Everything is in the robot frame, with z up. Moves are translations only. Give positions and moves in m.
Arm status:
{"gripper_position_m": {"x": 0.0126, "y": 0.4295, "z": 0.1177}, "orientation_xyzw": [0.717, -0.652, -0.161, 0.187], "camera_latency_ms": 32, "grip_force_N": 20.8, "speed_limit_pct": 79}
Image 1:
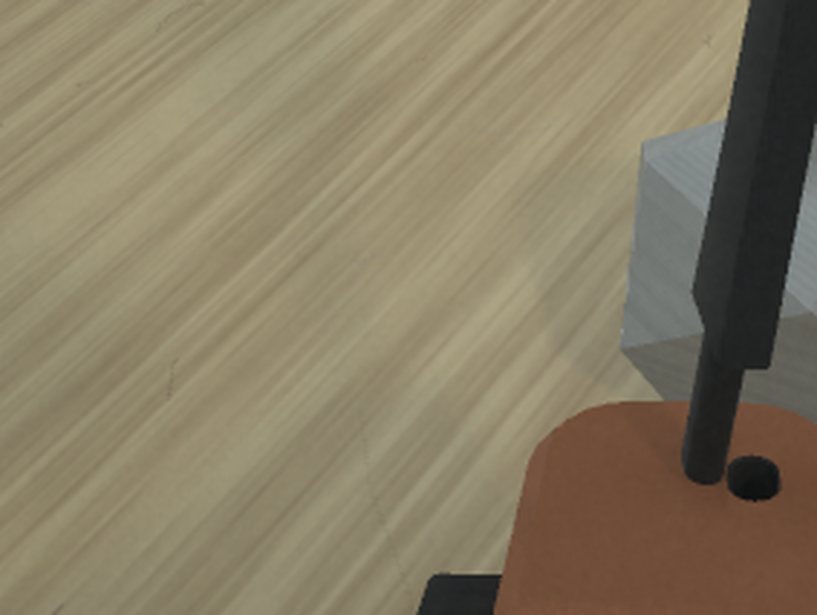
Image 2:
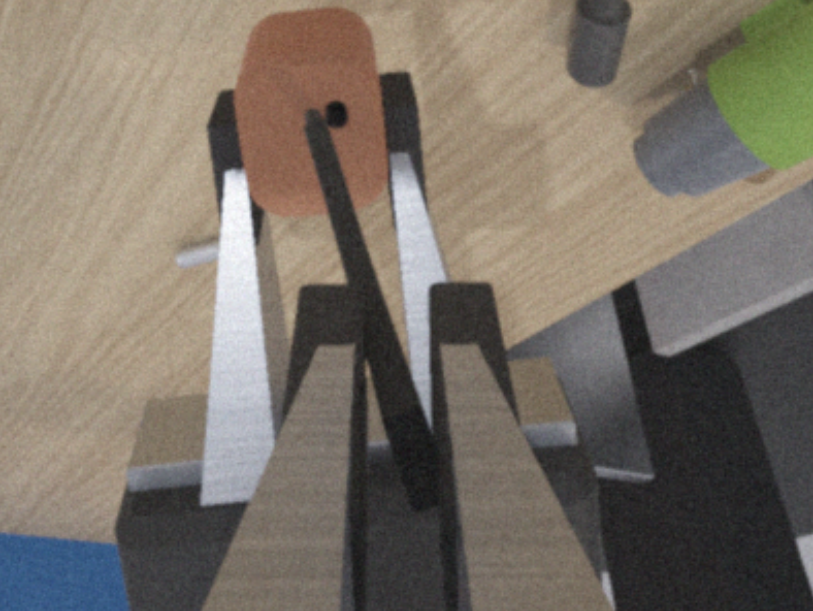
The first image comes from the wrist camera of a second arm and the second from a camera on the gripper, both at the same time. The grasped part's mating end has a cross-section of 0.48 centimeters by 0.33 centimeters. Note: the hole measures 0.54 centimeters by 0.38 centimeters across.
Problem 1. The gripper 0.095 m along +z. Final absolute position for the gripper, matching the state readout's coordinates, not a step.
{"x": 0.0126, "y": 0.4295, "z": 0.2127}
